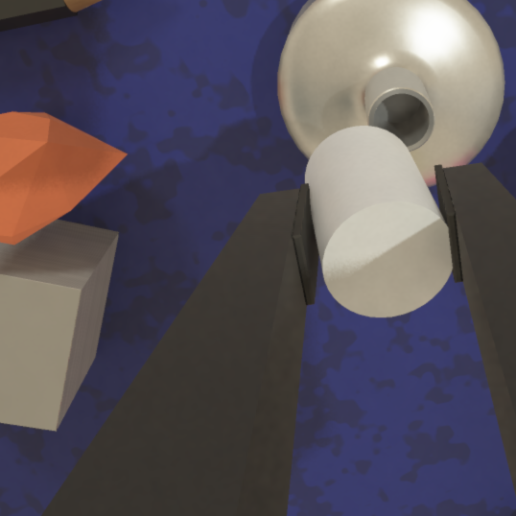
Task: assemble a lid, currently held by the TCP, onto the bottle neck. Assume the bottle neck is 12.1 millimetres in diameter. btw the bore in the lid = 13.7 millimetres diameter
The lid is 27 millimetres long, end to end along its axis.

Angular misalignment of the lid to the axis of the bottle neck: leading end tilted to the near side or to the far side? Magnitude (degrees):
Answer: near side, 6.3°
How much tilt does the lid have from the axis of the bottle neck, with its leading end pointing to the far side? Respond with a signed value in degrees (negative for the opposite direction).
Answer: -6.3
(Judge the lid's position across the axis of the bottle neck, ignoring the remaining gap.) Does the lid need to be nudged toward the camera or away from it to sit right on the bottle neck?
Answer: Toward it
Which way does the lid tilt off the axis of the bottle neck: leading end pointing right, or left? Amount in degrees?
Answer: left, 6.3°
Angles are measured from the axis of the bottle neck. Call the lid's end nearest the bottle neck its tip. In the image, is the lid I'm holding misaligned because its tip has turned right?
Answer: No
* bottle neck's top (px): [401, 120]
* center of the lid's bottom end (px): [360, 175]
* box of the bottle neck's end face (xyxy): [367, 87, 435, 152]
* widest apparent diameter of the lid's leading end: 110 px
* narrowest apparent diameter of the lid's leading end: 97 px
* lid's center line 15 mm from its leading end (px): [375, 218]
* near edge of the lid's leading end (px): [352, 126]
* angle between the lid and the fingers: 8.7°
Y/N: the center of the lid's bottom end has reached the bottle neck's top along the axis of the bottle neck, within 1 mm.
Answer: no
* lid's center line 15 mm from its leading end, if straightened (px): [362, 210]
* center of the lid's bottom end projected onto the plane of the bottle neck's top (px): [359, 155]
